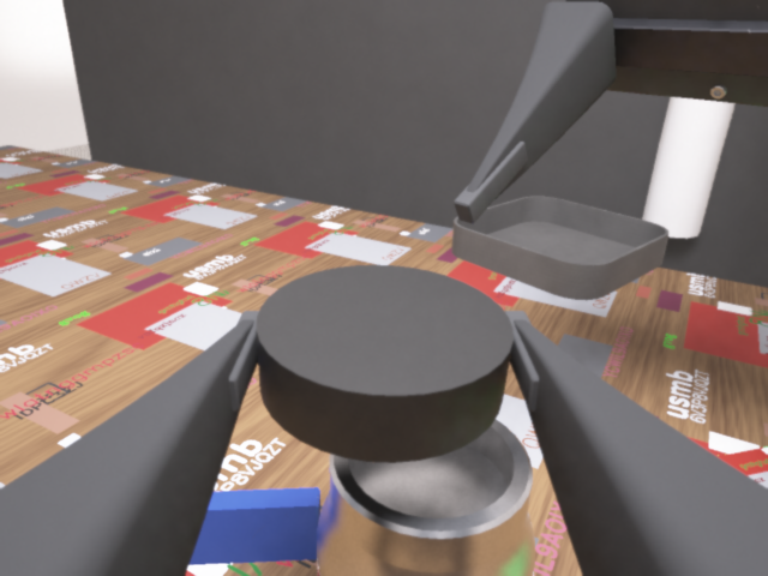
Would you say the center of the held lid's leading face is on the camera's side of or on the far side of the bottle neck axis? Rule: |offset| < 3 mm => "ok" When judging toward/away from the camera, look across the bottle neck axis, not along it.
ok
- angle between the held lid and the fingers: 86°
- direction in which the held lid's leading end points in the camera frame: [-0.05, 0.89, 0.45]
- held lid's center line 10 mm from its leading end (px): (383, 343)
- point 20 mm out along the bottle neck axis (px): (434, 389)
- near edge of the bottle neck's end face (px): (431, 530)
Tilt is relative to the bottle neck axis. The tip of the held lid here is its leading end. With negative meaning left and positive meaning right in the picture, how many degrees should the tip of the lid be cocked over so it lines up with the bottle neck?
2°
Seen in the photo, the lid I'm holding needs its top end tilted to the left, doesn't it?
Yes
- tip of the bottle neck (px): (430, 454)
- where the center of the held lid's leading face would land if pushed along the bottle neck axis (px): (380, 451)
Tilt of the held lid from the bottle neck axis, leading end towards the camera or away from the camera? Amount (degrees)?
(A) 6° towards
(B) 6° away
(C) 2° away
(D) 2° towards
C
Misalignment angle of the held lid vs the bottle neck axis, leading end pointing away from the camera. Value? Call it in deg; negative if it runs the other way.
2
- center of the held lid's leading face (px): (381, 377)
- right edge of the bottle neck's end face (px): (527, 460)
